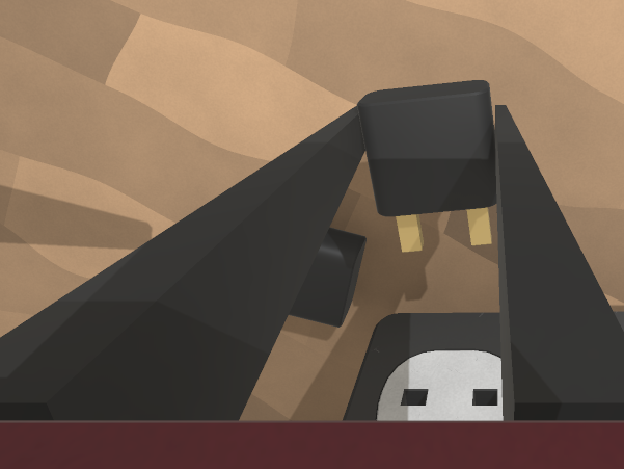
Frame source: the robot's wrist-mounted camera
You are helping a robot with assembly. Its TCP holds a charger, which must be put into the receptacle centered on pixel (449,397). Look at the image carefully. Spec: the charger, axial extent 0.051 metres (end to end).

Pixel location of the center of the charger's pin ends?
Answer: [447, 245]

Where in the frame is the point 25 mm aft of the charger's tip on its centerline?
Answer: [436, 173]

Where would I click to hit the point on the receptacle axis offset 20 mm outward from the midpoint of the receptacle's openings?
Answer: [445, 346]

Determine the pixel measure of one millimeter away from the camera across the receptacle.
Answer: 3.0

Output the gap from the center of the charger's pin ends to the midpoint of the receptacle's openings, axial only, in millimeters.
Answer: 42

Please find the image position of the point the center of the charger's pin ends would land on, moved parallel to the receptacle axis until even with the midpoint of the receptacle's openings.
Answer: [455, 350]

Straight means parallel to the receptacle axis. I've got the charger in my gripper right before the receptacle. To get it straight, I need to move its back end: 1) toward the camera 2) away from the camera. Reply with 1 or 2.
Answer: 1

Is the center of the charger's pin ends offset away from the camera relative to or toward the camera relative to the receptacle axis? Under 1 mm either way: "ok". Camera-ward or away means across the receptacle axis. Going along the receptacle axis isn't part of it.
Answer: Away

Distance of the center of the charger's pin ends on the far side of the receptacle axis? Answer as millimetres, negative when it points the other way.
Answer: 17

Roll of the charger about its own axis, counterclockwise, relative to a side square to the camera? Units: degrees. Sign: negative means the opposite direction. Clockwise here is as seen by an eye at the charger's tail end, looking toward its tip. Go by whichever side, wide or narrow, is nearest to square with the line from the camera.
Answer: -10.0

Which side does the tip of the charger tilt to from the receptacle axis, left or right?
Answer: Right

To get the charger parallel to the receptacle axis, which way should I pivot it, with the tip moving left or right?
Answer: Left

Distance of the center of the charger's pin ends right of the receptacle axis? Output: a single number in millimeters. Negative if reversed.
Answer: 3

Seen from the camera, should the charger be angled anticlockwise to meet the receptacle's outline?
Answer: No
